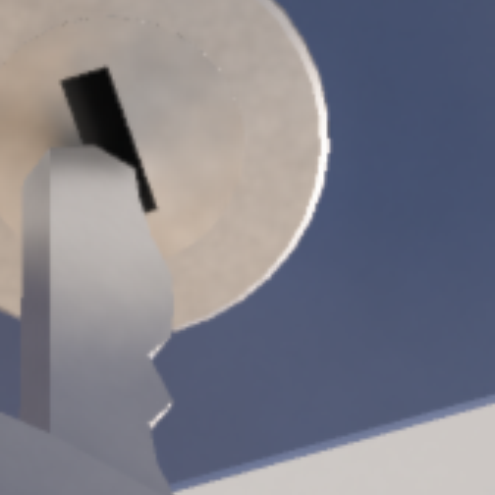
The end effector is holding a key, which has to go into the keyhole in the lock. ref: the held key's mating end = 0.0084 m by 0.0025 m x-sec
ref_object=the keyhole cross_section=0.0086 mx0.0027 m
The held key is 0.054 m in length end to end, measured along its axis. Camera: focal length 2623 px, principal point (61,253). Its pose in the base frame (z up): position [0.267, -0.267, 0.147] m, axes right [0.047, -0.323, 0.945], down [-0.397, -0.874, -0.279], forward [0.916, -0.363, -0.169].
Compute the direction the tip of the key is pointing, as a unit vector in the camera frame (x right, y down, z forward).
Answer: [-0.01, -0.54, 0.84]
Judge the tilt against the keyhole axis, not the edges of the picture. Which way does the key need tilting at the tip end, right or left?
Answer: Right
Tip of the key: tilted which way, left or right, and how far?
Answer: 4° to the left
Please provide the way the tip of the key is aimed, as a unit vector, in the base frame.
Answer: [0.99, 0.17, 0.00]
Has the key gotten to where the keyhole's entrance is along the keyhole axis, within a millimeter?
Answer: Yes
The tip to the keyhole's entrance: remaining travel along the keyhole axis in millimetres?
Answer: 0.4 mm
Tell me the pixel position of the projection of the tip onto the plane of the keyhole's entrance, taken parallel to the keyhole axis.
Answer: (101,171)
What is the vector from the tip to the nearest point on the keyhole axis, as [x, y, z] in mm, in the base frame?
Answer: [0.0, 1.3, 0.8]
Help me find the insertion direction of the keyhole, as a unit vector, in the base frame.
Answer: [1.00, 0.00, 0.00]
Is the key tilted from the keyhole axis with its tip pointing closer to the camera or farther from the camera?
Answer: Closer
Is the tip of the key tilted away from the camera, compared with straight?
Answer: No
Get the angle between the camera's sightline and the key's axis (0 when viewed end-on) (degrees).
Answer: 31°
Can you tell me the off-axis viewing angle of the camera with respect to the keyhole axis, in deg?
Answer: 21°
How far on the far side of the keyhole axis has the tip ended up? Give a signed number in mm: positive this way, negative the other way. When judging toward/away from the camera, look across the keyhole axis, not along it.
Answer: 1.5
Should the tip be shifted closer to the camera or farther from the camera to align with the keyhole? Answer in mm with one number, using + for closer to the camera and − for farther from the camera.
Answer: 1.5
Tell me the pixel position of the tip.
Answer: (101,174)
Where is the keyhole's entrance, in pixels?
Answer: (109,145)
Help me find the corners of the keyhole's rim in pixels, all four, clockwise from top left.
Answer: (59,80), (107,65), (158,209), (111,223)
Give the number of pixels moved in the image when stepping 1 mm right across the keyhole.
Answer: 18.8
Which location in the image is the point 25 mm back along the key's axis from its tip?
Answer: (111,457)
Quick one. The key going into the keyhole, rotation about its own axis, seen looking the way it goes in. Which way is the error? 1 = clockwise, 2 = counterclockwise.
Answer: 2
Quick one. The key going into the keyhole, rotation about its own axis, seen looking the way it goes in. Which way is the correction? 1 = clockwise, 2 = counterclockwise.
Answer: 1
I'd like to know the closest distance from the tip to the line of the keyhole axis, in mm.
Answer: 1.5 mm
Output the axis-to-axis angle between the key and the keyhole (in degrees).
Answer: 10°
